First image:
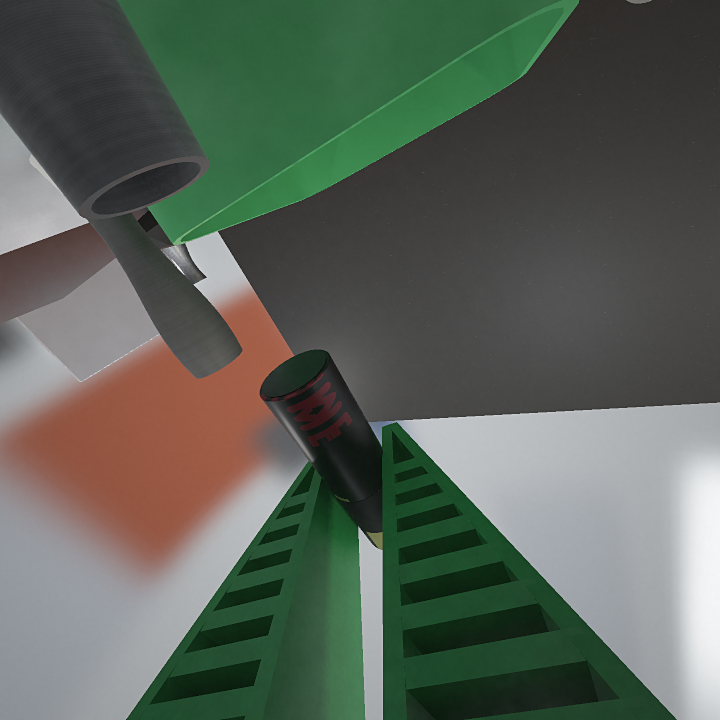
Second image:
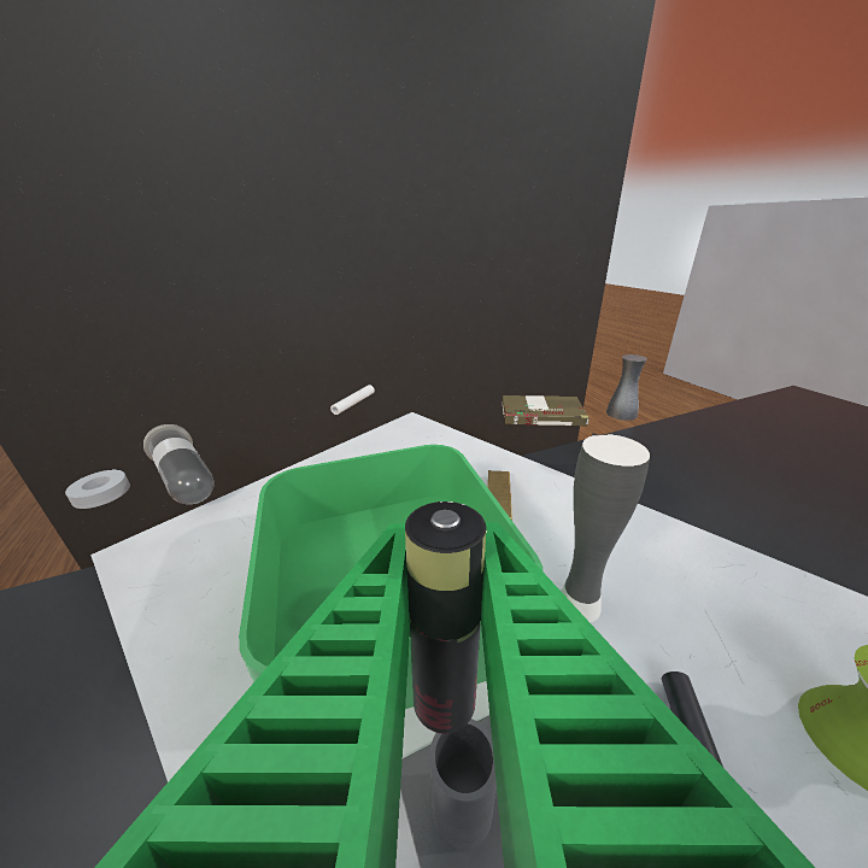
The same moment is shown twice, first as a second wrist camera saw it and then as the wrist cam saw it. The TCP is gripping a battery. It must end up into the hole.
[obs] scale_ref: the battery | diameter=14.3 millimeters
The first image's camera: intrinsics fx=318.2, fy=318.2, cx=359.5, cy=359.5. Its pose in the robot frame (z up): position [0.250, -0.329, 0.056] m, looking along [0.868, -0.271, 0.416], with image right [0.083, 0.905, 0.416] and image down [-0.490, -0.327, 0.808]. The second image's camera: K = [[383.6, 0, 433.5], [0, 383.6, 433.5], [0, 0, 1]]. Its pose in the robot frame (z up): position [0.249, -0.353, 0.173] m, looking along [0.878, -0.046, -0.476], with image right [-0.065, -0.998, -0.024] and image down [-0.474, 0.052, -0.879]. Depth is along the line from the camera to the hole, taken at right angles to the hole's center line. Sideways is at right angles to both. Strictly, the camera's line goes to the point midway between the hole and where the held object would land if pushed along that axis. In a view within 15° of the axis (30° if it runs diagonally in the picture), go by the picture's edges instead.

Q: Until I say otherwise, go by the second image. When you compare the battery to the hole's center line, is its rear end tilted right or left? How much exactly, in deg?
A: right, 0.7°
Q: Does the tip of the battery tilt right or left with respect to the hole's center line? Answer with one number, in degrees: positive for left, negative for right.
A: +0.7
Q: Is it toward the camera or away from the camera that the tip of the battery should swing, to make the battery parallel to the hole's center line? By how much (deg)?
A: away, 3.9°
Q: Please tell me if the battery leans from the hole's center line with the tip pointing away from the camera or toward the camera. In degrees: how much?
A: toward, 3.9°
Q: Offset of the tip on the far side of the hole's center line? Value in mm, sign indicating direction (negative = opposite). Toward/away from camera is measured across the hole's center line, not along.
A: -3
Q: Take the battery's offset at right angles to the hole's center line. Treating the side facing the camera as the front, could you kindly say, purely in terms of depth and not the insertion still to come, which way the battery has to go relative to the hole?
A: Toward the back
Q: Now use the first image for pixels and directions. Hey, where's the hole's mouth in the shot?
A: (149, 189)
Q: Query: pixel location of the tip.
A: (293, 371)
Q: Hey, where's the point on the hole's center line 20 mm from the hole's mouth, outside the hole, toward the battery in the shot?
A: (230, 309)
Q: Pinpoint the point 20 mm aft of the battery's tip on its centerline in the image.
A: (341, 444)
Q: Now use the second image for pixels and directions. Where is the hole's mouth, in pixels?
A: (463, 755)
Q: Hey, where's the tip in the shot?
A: (444, 699)
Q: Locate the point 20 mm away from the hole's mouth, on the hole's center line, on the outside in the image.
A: (464, 718)
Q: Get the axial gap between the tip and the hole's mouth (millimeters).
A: 34 mm
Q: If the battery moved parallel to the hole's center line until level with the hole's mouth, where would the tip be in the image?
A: (445, 768)
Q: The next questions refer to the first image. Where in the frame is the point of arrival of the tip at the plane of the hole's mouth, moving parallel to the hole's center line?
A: (166, 171)
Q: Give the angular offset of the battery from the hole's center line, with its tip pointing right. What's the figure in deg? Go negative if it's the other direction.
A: -0.9
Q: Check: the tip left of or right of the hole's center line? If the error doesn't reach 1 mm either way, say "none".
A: right
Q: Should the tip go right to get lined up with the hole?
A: no
